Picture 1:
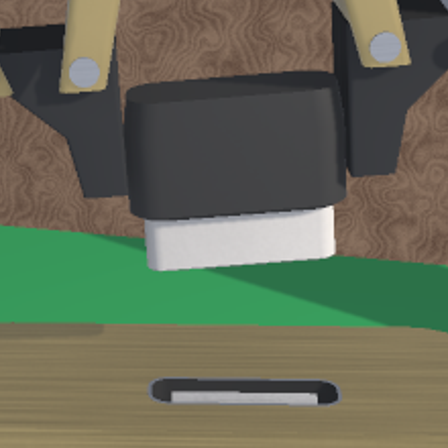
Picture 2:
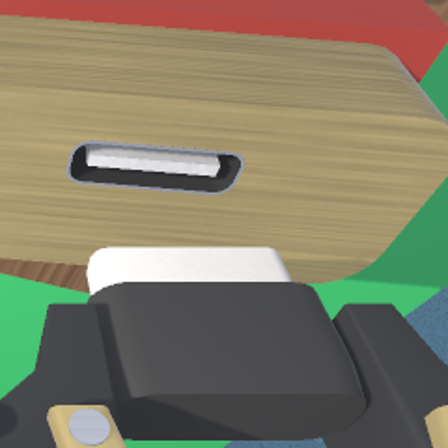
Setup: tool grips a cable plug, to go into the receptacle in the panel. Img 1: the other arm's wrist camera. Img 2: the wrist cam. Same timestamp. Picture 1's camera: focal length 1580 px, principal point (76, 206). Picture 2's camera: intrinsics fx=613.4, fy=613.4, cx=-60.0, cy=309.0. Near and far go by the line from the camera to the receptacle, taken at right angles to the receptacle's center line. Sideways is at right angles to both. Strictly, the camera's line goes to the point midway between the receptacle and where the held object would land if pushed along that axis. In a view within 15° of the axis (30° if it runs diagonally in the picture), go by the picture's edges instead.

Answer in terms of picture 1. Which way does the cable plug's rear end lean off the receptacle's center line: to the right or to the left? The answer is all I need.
left

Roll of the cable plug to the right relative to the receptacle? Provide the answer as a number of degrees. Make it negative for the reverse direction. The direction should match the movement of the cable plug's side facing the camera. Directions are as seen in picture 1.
2

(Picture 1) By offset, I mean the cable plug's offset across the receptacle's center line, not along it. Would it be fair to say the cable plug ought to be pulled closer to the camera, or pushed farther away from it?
pulled

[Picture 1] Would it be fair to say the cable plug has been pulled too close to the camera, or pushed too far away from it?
pushed
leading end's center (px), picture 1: (240, 256)
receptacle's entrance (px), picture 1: (244, 391)
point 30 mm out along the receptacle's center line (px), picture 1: (249, 220)
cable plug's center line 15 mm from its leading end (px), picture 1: (235, 167)
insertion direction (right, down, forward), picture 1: [0.01, 0.94, 0.34]
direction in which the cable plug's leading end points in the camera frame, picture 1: [0.09, 0.94, 0.33]
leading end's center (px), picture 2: (180, 263)
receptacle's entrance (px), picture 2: (153, 168)
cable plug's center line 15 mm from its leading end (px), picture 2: (205, 338)
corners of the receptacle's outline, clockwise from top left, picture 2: (76, 142), (246, 156), (227, 193), (66, 180)
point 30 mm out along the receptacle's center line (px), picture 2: (181, 289)
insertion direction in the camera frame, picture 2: [0.08, -0.76, 0.64]
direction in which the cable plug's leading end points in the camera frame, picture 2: [0.00, -0.77, 0.64]
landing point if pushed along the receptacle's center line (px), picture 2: (159, 173)
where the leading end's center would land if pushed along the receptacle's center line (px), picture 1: (236, 388)

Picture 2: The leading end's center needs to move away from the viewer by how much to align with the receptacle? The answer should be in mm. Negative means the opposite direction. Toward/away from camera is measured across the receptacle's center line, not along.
-1.5

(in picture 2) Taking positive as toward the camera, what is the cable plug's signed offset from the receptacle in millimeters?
-1.5 mm

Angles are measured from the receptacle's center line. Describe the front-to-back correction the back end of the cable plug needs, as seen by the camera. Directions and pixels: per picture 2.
Leaning toward the camera

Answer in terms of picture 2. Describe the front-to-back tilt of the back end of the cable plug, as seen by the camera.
Leaning away from the camera
